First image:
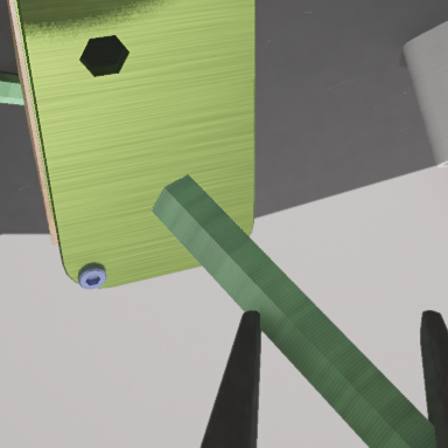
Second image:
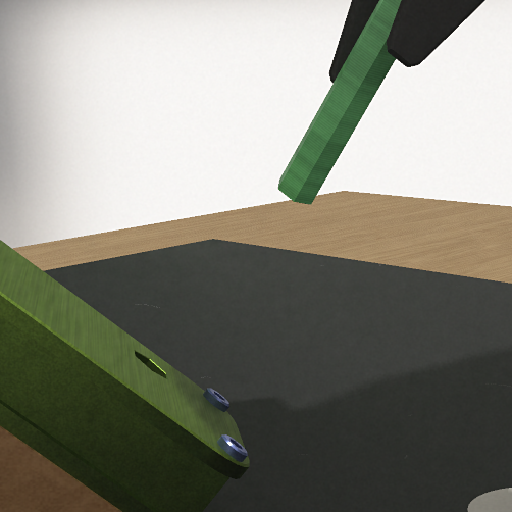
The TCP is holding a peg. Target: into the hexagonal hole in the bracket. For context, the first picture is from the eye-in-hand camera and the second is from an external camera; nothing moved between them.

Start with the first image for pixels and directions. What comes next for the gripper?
Swing the peg's tail end 19 degrees to the left and 18 degrees toward the viewer, pivoting on its leading end. Move the peg 2.2 mm to the left. Then guide it straight in.
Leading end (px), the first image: (174, 196)
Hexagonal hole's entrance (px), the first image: (104, 56)
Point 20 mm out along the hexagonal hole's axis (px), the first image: (127, 115)
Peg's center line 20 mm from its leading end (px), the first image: (267, 294)
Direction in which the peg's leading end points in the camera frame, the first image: [-0.67, -0.60, 0.44]
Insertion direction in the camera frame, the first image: [-0.36, -0.54, 0.76]
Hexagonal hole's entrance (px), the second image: (150, 364)
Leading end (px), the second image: (294, 192)
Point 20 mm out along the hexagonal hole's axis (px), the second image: (214, 283)
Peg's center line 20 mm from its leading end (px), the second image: (344, 104)
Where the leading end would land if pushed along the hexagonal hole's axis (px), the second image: (154, 369)
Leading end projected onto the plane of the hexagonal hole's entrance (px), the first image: (115, 50)
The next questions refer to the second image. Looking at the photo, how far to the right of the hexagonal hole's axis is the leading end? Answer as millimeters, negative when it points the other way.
1.1
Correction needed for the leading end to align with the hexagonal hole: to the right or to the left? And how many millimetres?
1.1 mm left
